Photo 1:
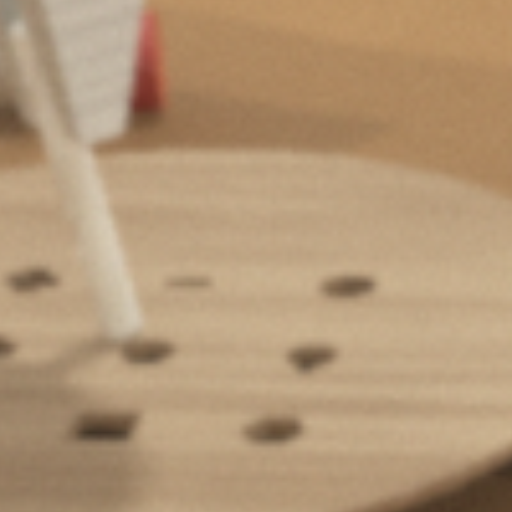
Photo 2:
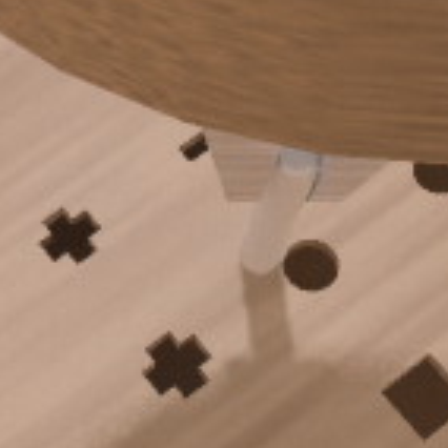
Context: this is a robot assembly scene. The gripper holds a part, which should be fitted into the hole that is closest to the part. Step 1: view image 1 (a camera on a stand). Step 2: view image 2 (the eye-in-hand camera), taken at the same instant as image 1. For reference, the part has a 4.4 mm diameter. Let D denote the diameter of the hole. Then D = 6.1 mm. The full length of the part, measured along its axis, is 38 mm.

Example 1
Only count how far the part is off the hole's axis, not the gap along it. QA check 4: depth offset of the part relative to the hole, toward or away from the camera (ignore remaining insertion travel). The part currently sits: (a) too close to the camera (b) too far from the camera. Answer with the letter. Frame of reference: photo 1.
b

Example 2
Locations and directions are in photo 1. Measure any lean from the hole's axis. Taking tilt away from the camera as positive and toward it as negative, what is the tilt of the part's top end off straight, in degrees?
-6.0°

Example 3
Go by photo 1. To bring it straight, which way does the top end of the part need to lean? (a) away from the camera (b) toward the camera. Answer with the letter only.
a

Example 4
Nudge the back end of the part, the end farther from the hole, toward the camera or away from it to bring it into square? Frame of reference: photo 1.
Away from it

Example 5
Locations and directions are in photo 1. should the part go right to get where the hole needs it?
yes

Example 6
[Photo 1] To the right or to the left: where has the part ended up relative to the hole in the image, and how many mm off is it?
To the left, 2.3 mm

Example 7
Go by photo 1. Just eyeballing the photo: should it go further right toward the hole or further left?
It should go further right.

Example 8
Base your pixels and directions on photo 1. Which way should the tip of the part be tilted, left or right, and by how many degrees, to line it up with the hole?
Left, 8.2 degrees

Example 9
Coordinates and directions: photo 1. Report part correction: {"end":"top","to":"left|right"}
{"end":"top","to":"right"}

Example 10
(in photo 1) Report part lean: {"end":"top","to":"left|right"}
{"end":"top","to":"left"}
